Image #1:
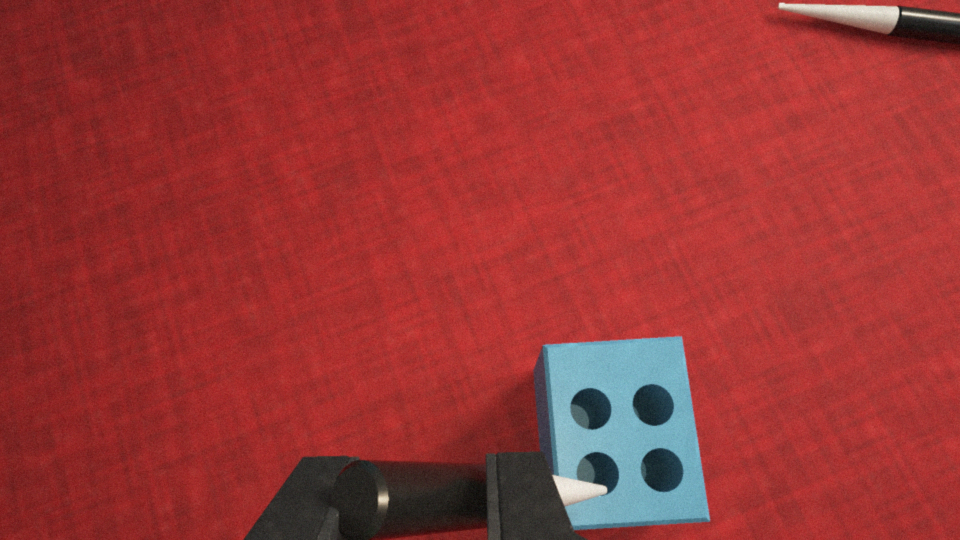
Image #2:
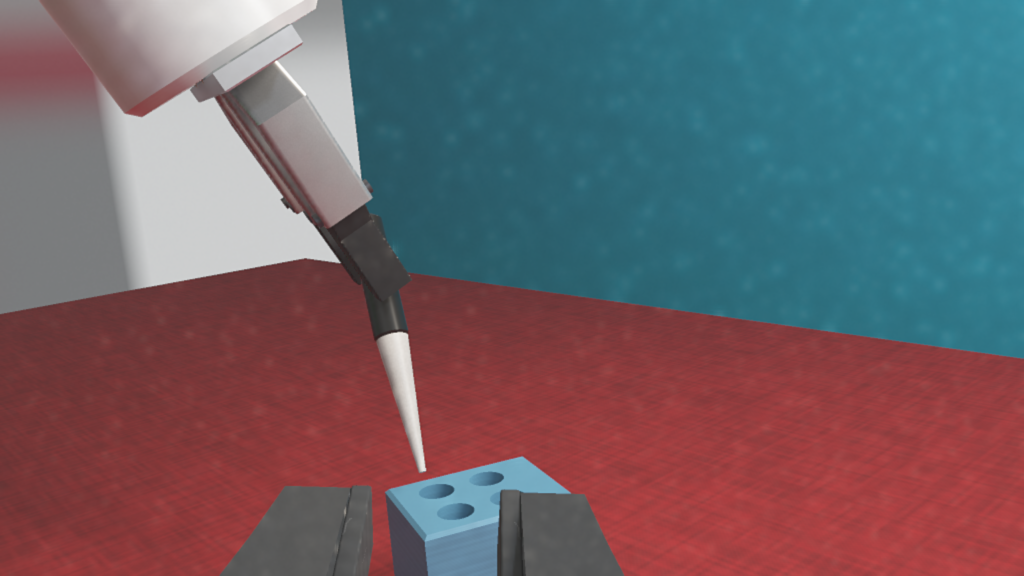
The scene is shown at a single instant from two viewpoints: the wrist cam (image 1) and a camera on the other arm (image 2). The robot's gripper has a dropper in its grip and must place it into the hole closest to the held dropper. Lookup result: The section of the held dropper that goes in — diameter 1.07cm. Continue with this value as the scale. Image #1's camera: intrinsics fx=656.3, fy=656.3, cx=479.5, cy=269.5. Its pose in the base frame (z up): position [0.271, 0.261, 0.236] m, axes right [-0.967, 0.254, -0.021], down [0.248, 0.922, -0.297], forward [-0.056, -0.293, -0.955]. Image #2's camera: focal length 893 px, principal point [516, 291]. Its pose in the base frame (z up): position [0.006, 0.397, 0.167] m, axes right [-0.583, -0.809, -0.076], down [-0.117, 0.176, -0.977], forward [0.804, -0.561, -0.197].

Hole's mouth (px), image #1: [597, 473]
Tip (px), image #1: [603, 490]
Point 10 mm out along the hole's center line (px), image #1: [603, 473]
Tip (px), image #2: [422, 472]
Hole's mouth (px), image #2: [436, 491]
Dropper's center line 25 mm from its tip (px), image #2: [405, 397]
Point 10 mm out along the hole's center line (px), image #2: [433, 461]
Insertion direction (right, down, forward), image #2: [0.08, 0.98, 0.20]
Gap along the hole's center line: 7.5 mm
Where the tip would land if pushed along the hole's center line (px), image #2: [424, 494]
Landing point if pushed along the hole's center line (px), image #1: [598, 489]
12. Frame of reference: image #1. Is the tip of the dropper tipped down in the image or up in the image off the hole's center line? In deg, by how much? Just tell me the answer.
0°
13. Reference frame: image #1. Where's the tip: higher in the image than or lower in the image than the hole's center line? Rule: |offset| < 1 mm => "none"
Lower
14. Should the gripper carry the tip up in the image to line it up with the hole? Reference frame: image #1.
Yes
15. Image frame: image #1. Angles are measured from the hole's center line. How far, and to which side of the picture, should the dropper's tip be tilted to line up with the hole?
33° to the left
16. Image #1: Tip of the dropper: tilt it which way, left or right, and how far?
33° to the left
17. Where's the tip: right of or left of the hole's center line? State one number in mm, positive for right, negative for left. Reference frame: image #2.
-3.9
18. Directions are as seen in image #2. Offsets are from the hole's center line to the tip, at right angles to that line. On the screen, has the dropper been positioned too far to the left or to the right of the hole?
It has been positioned too far to the left.
